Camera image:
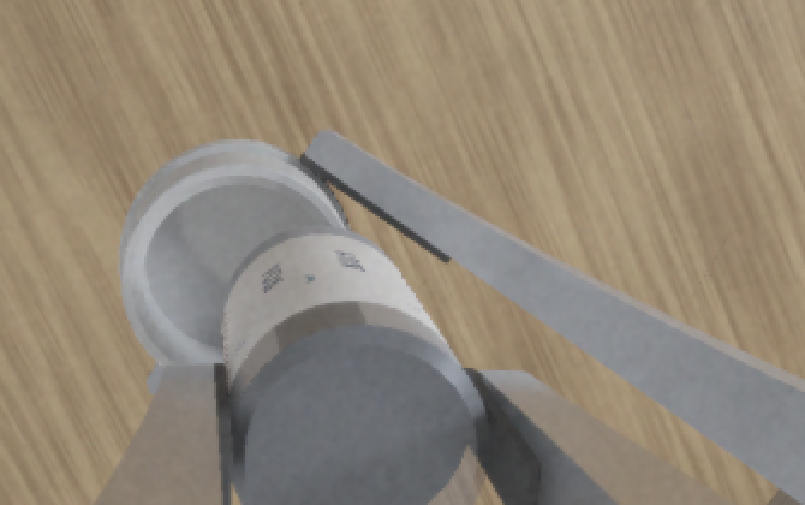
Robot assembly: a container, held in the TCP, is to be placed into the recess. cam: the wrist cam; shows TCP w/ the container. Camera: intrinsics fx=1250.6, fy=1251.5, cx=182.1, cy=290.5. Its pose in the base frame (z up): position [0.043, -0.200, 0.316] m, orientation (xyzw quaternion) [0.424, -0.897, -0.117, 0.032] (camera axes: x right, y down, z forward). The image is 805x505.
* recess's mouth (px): [238, 281]
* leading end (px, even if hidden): [314, 314]
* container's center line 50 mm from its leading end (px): [345, 408]
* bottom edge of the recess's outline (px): [237, 374]
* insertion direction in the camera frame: [0.01, -0.25, 0.97]
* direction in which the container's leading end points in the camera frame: [0.02, -0.24, 0.97]
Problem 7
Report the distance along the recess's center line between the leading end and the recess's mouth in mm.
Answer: Hard to tell when looking along the axis: roughly 11 to 35 mm. A look from the side would help.
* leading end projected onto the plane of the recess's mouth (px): [307, 291]
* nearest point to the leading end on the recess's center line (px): [241, 304]
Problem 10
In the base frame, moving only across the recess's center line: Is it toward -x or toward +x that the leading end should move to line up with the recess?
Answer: +x
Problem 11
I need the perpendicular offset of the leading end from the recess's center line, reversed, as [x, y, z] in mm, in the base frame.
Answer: [9.6, 8.8, 0.4]
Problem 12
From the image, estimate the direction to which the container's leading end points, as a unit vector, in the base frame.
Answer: [0.02, 0.02, -1.00]
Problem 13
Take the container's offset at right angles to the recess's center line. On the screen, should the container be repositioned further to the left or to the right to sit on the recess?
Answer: It should be repositioned further to the left.
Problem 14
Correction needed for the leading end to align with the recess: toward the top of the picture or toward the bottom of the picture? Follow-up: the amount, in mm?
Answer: up, 1.8 mm
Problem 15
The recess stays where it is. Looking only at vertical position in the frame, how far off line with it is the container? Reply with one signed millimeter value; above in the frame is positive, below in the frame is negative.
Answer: -1.8 mm
